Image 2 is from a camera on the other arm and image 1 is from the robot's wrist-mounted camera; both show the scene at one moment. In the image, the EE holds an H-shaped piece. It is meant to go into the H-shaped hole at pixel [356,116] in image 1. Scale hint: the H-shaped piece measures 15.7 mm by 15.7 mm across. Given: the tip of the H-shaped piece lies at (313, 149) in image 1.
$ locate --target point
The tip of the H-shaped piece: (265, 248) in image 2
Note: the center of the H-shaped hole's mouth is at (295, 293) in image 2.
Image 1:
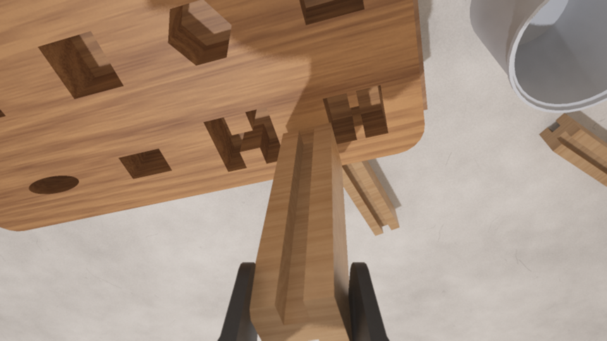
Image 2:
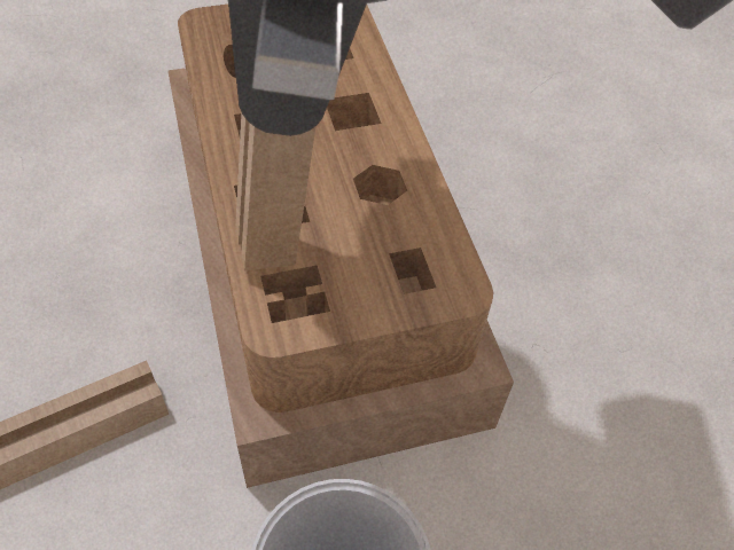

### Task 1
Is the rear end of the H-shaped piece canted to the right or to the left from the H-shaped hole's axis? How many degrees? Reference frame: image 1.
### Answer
Left, 2°
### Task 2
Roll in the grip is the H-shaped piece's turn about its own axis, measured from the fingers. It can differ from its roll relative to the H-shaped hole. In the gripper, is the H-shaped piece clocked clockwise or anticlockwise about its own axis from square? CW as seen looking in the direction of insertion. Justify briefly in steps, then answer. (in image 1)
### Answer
Across its tip, its midline runs from (290, 154) to (336, 144)
Square in the fingers, that would run from (289, 148) to (337, 149)
So it's rolled about 15° anticlockwise
Final answer: Anticlockwise
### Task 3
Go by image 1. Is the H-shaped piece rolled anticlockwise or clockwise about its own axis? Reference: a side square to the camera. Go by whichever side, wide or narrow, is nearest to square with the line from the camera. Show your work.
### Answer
Across its tip, its midline runs from (290, 154) to (336, 144)
Square to the camera, that would run from (289, 147) to (337, 150)
So it's rolled about 18° anticlockwise
Final answer: Anticlockwise
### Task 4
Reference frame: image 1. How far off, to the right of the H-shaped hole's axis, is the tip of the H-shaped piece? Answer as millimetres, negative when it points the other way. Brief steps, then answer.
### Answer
Tip at (313, 149), H-shaped hole at (356, 116)
Gap along the axis ≈ 4.3 mm
Pushed straight in, it lands at (312, 141)
Its miss has a component of 45.9 px to the left
Scale that way ≈ 3.08 px/mm
Offset = 45.9 / 3.08 = 14.9 mm
Final answer: -14.9
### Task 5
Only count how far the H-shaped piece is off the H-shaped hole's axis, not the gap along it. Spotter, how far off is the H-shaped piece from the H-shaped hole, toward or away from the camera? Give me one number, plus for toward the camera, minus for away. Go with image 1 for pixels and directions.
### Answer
-8.0 mm
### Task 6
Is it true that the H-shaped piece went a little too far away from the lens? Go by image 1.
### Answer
Yes
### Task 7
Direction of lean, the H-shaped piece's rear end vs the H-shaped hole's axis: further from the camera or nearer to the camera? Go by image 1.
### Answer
Nearer
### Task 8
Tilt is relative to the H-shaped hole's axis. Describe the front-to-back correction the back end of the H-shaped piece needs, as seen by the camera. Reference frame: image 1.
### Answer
Leaning away from the camera
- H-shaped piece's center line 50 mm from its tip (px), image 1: (306, 257)
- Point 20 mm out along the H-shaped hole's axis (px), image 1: (363, 153)
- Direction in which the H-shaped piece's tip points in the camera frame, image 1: [0.05, -0.52, 0.85]
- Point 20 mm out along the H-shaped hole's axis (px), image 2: (292, 253)
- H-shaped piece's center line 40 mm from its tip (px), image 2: (274, 153)
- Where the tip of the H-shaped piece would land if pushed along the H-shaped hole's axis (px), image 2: (265, 256)
